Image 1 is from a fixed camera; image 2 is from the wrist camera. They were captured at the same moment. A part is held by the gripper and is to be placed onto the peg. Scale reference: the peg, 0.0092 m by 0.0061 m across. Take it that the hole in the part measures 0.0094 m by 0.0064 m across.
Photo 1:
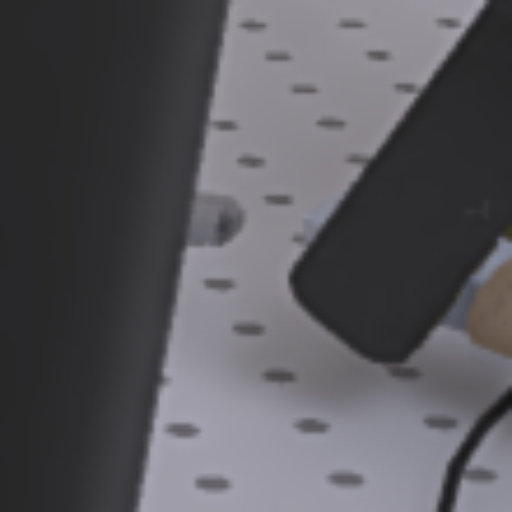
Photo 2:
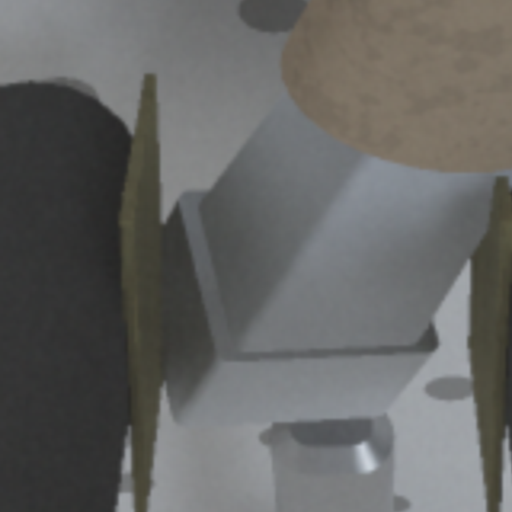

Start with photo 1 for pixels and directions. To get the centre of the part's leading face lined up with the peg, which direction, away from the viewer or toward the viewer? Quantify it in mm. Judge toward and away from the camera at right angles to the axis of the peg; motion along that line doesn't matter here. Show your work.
Photo 1: leading end at (339, 228), peg at (237, 224)
Photo 2: leading end at (262, 341), peg at (331, 426)
Let g be the gap along the axis, d the offset away from photo 1's camera, and s the offset downward in photo 1
s ≈ -1.8 mm
In photo 1 it looks 14.2 mm out along the axis: 0.96 g + 0.28 d = 14.2
In photo 2 it looks -4.4 mm across the axis (right is positive): -0.92 d + 0.38 s = -4.4
Solving: g = 13.6 mm, d = 4.0 mm
Answer: 4.0 mm toward

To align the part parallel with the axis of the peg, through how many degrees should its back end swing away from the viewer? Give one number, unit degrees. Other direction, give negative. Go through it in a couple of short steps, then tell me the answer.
If it were straight, the part would be seen about 75° from end-on
It's seen about 56° from end-on
Its back end leans 75 - 56 = 19° toward the viewer, so its leading end points away from the viewer
Answer: +19

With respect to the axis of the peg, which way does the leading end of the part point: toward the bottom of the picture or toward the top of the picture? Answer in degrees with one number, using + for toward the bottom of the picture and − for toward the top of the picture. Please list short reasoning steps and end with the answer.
Leading end at (339, 228)
20 mm back along its center line: (452, 273)
If it were straight, that would be at (478, 252)
The difference has a component of 25.1 px toward the bottom of the picture
At about 7.28 px/mm, that's 25.1 / 7.28 = 3.4 mm
Its back end leans asin(3.4 / 20) = 10° that way, so its leading end points toward the top of the picture
Answer: -10

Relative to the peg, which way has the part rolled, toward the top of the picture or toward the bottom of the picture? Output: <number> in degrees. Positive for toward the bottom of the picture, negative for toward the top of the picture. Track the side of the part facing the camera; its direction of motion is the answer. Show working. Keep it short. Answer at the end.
Across its leading end, its midline runs from (337, 190) to (342, 266)
Matched to the peg, that would run from (344, 187) to (335, 270)
So it's rolled about 14° toward the bottom of the picture
Answer: +14

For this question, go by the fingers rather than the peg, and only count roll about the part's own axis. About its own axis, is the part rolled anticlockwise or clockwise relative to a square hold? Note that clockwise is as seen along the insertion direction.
Anticlockwise
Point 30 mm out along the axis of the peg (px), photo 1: (444, 259)
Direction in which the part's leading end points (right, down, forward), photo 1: [-0.71, -0.25, 0.66]
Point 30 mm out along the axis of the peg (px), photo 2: (320, 206)
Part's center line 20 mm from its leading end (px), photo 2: (373, 178)
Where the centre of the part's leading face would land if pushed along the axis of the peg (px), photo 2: (271, 431)
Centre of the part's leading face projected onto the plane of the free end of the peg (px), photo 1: (247, 212)

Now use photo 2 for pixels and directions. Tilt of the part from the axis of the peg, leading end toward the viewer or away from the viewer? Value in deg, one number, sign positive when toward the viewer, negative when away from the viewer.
+1
